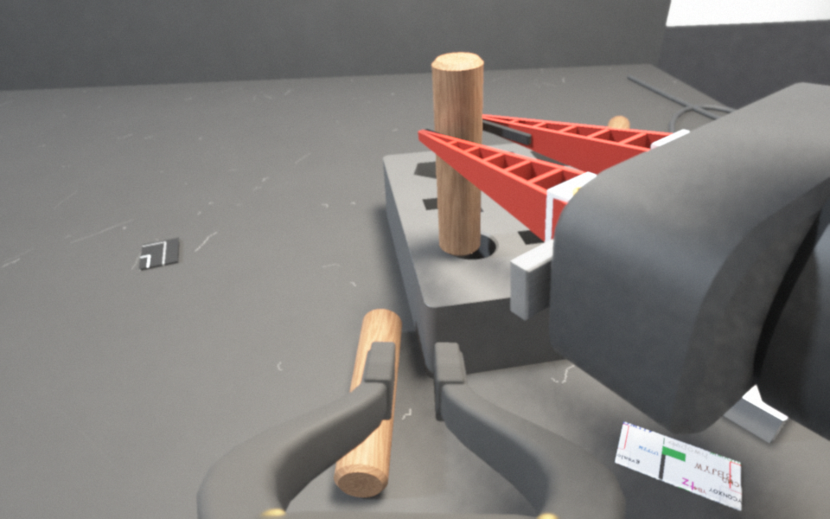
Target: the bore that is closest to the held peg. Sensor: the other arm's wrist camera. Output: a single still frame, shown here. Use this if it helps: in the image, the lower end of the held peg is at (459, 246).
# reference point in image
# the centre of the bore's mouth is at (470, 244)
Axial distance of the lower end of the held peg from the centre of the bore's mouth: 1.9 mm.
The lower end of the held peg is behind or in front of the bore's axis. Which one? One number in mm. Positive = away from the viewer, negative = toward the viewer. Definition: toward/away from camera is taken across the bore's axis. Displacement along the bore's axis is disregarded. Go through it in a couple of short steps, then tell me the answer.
Leading end at (459, 246), bore at (470, 244)
Gap along the axis ≈ 1.9 mm
Pushed straight in, it lands at (459, 249)
Its miss has a component of 5.5 px toward the viewer
Scale that way ≈ 1.05 px/mm
Offset = 5.5 / 1.05 = 5.2 mm
So: -5.2
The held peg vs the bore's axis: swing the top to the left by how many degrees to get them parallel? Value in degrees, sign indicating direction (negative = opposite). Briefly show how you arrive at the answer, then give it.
Leading end at (459, 246)
50 mm back along its center line: (458, 155)
If it were straight, that would be at (461, 154)
The difference has a component of 3.1 px to the left
At about 2.2 px/mm, that's 3.1 / 2.2 = 1.4 mm
Its top leans asin(1.4 / 50) = 2° that way, so its leading end points to the right
So: -2
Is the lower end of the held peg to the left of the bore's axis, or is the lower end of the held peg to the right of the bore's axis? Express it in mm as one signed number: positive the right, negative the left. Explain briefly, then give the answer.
Leading end at (459, 246), bore at (470, 244)
Gap along the axis ≈ 1.9 mm
Pushed straight in, it lands at (459, 249)
Its miss has a component of 11.0 px to the left
Scale that way ≈ 1.93 px/mm
Offset = 11.0 / 1.93 = 5.7 mm
So: -5.7
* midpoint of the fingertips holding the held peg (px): (446, 126)
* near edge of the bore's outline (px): (470, 258)
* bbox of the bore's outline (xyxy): [445, 230, 496, 258]
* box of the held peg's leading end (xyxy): [443, 237, 476, 255]
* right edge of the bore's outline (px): (496, 244)
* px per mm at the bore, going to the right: 1.9
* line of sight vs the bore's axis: 57°
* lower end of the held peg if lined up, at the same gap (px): (470, 241)
